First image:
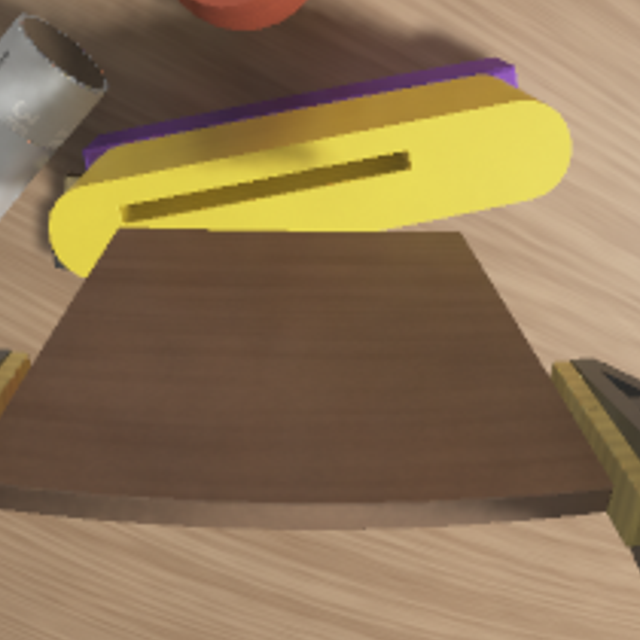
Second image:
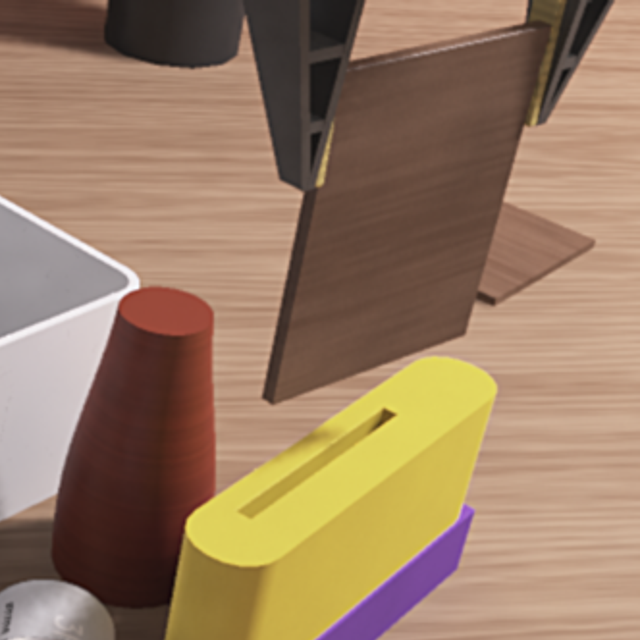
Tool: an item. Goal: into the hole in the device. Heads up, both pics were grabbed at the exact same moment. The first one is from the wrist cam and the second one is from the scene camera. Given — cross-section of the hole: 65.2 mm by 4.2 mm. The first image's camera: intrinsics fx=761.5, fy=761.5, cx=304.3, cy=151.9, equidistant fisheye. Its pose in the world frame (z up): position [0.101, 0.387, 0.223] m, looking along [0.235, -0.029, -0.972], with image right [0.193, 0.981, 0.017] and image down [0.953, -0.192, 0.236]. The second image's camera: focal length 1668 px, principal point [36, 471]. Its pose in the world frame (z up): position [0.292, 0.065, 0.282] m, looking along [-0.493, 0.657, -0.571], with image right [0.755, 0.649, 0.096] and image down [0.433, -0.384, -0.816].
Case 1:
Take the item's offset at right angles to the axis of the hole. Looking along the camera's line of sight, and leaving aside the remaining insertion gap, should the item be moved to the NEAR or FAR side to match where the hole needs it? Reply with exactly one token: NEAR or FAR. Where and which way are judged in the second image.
NEAR

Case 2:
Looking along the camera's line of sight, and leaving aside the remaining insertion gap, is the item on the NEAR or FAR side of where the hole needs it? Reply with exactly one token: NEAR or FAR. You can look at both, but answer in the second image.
FAR

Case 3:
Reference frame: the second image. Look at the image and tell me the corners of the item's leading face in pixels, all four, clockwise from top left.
[261, 398], [454, 329], [465, 336], [272, 406]

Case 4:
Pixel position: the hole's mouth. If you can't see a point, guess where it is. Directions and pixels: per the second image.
[320, 459]

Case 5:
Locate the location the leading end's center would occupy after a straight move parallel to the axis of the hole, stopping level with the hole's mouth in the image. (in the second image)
[345, 457]

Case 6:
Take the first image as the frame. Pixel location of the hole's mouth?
[262, 188]

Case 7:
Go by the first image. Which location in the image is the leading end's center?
[289, 239]

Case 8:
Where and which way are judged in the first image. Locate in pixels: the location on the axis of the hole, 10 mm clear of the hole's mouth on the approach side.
[260, 202]

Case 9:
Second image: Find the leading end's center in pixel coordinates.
[367, 366]

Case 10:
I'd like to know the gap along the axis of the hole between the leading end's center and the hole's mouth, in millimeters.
25.8 mm

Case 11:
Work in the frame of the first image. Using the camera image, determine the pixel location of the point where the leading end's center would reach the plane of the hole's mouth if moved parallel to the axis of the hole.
[289, 198]

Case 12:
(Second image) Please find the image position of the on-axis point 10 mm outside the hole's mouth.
[329, 425]

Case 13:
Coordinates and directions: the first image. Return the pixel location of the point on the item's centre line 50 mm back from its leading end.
[289, 375]

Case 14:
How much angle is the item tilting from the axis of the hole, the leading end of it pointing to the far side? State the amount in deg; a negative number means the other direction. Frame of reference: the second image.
0

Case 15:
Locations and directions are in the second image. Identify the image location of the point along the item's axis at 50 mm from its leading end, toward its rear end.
[416, 166]

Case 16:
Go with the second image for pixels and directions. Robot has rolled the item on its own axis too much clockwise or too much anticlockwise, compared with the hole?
clockwise

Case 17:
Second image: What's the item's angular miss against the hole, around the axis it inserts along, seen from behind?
12 degrees clockwise

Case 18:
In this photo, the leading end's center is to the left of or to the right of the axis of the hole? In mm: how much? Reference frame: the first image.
Right, 6.1 mm
